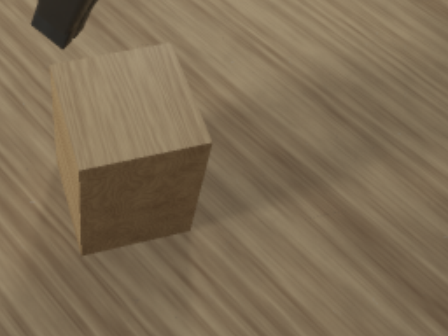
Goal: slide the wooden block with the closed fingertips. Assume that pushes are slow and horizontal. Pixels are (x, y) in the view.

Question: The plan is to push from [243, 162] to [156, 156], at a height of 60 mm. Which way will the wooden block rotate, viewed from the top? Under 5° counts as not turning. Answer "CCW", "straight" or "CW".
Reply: CW
